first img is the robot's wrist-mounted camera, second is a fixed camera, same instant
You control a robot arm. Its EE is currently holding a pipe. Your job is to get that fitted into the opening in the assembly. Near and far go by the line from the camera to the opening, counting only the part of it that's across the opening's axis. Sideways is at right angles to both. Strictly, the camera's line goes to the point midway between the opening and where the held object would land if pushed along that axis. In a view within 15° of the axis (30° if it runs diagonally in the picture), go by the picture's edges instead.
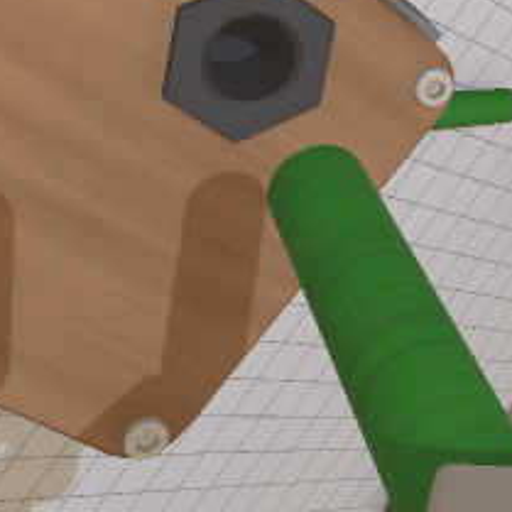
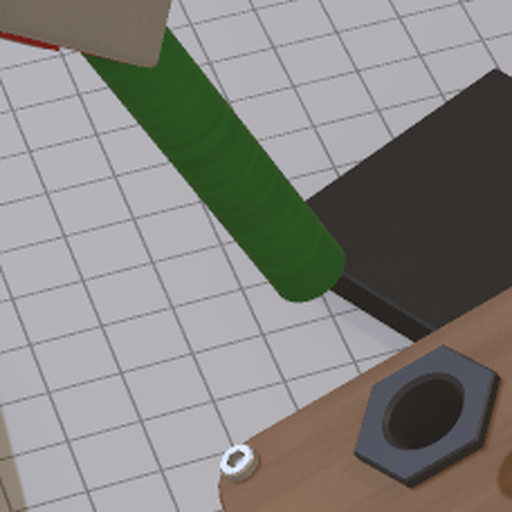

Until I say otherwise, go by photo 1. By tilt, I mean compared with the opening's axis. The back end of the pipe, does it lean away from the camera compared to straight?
Yes
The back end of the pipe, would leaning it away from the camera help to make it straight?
No
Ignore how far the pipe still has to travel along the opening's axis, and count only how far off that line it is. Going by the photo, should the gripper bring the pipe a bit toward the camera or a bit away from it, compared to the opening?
A bit toward the camera, 1.9 mm.
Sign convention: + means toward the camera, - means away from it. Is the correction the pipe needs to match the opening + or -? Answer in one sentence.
The correction is +.
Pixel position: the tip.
(317, 189)
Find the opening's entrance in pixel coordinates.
(252, 61)
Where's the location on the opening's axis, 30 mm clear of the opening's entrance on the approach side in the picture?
(296, 140)
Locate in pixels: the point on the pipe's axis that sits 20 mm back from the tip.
(362, 279)
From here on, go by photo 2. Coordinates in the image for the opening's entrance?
(423, 411)
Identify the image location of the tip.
(310, 270)
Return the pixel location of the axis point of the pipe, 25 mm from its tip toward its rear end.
(233, 176)
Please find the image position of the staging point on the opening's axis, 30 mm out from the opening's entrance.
(332, 307)
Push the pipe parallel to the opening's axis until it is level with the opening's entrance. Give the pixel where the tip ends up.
(433, 412)
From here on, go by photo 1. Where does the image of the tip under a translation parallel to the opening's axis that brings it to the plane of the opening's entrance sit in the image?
(254, 73)
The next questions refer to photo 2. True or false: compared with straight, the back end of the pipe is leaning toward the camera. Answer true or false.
true
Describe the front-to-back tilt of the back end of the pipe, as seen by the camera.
Leaning toward the camera
